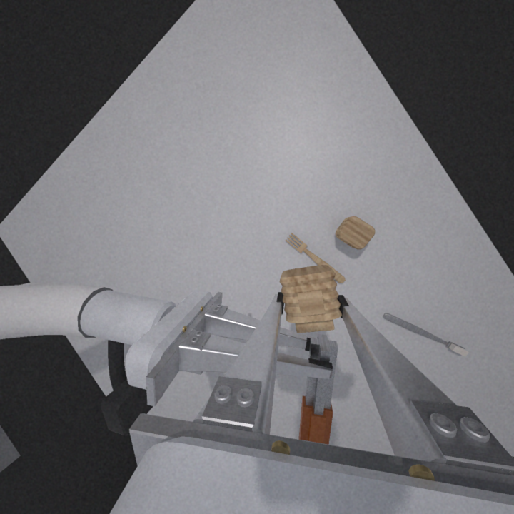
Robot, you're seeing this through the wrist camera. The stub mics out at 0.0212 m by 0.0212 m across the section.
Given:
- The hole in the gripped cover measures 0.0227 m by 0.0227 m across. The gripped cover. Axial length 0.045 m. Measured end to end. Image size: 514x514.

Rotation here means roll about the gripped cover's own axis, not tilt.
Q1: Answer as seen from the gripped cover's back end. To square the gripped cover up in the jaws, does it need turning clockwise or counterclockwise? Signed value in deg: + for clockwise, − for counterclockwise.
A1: -1
